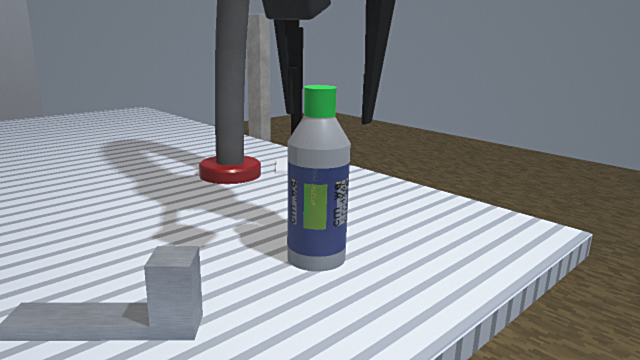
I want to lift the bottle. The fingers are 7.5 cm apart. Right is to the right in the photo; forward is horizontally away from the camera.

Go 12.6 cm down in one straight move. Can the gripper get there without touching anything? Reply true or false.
false
